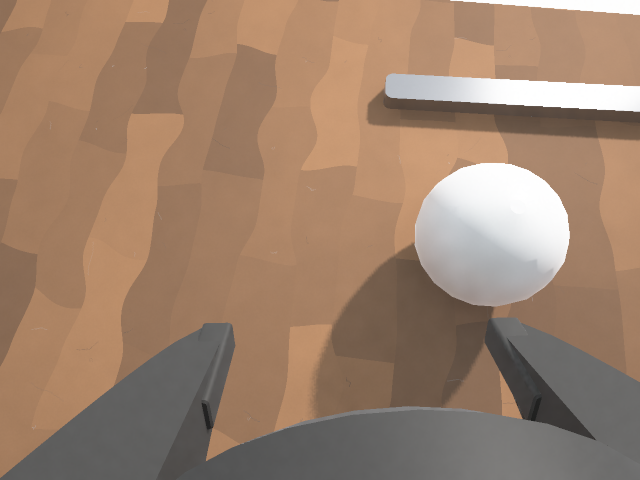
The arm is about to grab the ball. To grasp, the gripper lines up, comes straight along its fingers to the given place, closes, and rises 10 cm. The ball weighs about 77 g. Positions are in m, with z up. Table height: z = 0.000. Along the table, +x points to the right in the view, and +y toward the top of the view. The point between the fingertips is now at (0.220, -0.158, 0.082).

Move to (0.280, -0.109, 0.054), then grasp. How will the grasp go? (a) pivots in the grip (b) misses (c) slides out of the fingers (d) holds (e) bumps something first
c
